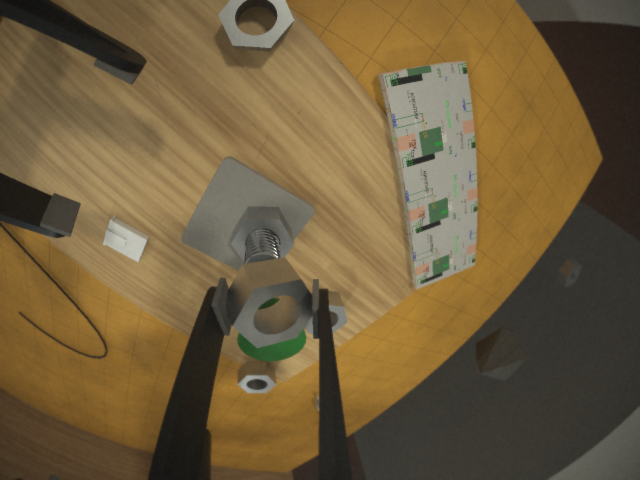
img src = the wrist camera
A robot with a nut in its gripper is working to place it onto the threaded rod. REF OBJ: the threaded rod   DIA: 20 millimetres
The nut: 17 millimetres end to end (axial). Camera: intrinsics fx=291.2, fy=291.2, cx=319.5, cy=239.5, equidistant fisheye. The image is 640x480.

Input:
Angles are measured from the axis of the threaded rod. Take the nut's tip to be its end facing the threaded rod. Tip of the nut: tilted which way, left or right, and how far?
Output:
17.4° to the left
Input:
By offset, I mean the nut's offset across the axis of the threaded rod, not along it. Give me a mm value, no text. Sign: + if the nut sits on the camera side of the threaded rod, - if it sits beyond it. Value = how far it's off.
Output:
3
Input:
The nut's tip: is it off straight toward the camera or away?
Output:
Away, by 2.2°.
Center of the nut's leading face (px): (264, 291)
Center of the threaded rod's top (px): (263, 269)
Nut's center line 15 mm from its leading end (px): (276, 312)
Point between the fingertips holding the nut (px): (271, 295)
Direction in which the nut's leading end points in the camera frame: [-0.46, -0.45, 0.77]
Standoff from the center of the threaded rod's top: 21 mm
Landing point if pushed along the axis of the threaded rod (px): (263, 263)
